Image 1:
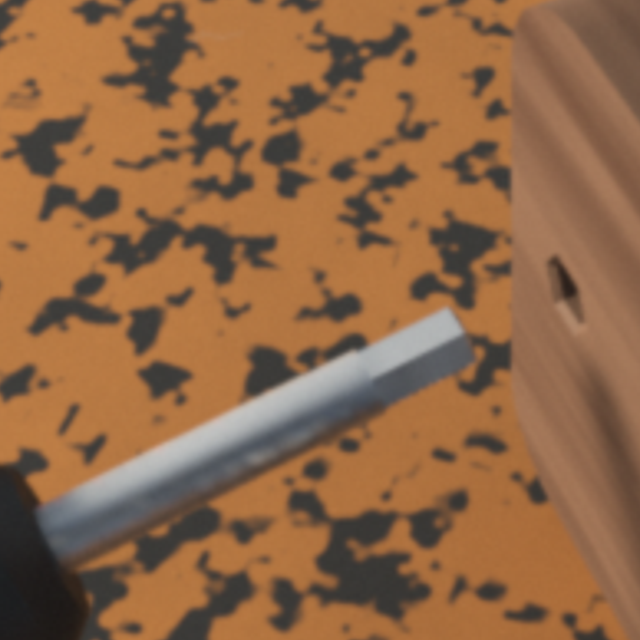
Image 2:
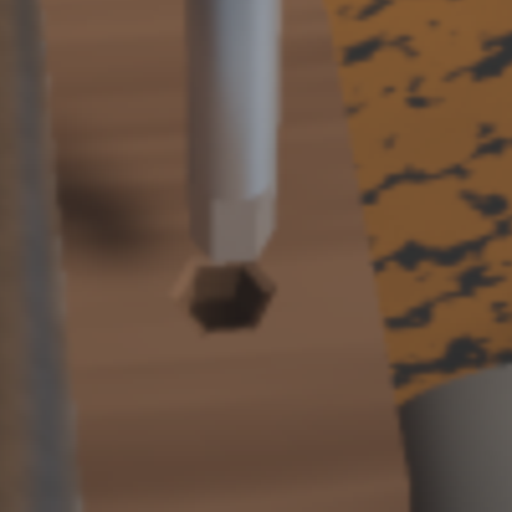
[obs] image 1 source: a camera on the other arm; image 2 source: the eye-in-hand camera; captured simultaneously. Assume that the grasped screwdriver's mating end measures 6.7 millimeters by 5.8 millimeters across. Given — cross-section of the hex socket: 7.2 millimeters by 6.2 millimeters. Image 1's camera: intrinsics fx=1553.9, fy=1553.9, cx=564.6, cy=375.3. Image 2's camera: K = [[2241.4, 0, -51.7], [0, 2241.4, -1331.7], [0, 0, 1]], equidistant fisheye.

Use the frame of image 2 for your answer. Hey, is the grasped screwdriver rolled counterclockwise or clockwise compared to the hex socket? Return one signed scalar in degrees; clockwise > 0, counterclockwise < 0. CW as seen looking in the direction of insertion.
2
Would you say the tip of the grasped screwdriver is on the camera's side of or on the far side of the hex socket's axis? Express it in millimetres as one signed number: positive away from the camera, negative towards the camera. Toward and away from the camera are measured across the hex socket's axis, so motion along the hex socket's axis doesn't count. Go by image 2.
0.2
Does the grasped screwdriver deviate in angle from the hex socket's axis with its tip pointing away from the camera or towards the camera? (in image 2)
Towards
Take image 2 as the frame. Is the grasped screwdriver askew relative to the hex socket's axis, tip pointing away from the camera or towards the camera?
Towards
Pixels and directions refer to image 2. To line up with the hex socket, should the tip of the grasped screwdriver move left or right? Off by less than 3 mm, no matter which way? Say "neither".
neither
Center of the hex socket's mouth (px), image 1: (565, 295)
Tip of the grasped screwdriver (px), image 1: (463, 335)
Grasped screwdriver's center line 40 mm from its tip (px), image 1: (70, 531)
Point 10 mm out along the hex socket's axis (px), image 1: (472, 330)
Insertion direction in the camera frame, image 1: [0.89, -0.35, 0.28]
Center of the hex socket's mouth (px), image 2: (223, 292)
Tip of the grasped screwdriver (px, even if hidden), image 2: (231, 235)
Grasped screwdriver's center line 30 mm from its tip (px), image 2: (232, 11)
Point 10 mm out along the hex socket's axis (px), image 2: (231, 242)
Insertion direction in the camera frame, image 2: [0.02, 0.92, 0.39]
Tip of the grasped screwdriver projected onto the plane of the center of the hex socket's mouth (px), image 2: (222, 291)
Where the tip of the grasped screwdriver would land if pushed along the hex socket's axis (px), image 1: (565, 297)
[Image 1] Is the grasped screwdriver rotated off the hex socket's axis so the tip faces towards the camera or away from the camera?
Towards
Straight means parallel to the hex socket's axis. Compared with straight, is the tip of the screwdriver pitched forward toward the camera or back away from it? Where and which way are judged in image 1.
The tip is pitched forward toward the camera.
